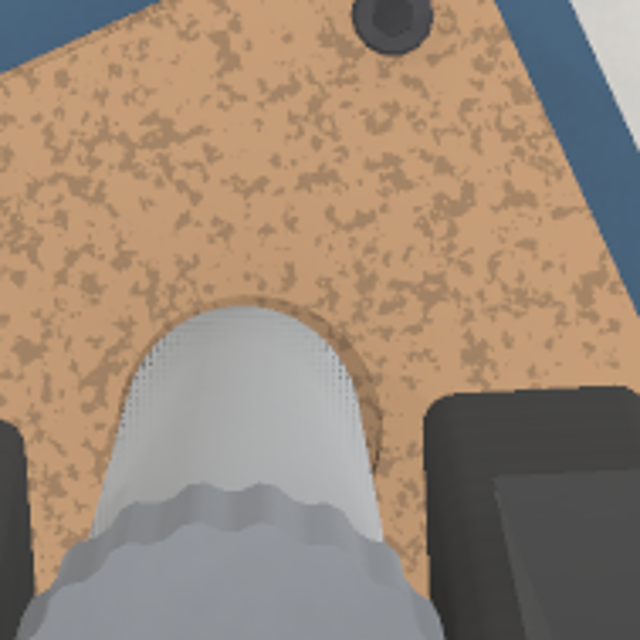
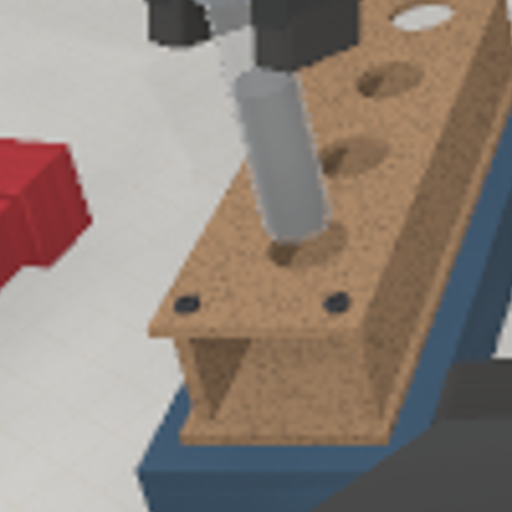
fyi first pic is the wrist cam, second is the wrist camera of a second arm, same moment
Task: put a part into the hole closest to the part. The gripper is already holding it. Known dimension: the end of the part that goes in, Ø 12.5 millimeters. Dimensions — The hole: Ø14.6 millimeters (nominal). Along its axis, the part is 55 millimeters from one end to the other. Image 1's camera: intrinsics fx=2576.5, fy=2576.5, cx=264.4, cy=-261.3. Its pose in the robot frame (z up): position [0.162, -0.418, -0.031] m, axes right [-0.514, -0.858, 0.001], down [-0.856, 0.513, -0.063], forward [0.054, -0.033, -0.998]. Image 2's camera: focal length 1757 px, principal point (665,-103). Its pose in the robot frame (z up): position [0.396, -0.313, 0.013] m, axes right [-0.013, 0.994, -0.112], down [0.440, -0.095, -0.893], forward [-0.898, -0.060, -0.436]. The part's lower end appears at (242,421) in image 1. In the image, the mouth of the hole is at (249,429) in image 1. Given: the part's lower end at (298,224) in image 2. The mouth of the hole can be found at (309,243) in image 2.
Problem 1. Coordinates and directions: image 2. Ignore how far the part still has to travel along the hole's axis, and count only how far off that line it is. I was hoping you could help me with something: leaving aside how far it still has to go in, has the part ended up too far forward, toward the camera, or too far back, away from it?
forward
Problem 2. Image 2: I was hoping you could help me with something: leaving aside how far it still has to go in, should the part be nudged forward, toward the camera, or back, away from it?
back
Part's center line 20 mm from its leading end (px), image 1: (238,510)
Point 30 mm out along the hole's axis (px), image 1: (245,570)
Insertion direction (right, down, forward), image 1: [0.00, 0.06, 1.00]
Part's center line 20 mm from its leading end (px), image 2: (275,131)
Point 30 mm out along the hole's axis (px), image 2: (274,104)
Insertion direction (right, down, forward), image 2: [0.11, 0.89, 0.44]
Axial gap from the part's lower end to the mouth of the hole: 5.5 mm
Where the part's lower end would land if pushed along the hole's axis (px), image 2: (305,248)
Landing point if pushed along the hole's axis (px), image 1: (243,401)
